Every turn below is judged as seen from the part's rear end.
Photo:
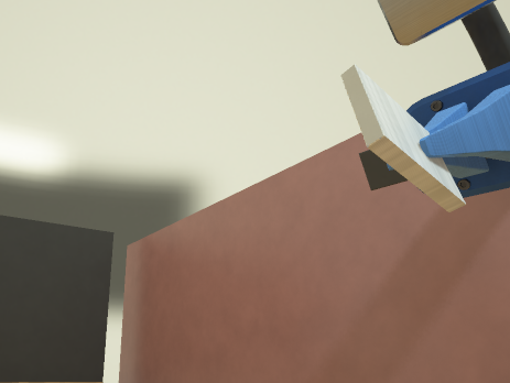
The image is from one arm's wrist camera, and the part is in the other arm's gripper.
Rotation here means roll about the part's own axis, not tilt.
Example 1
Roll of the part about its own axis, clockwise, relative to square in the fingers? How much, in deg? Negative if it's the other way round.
18
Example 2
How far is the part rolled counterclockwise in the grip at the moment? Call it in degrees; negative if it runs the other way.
-18
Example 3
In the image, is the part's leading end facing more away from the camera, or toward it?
Toward
